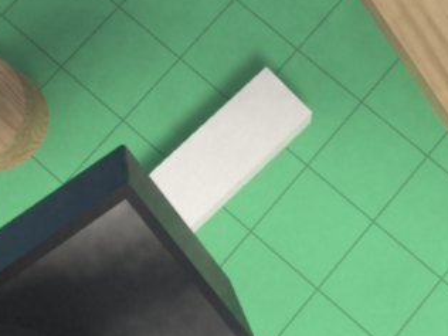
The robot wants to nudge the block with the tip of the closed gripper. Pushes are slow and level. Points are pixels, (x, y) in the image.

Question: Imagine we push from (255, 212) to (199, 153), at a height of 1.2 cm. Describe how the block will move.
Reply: It slides, and turns clockwise by about 30° (seen from above).
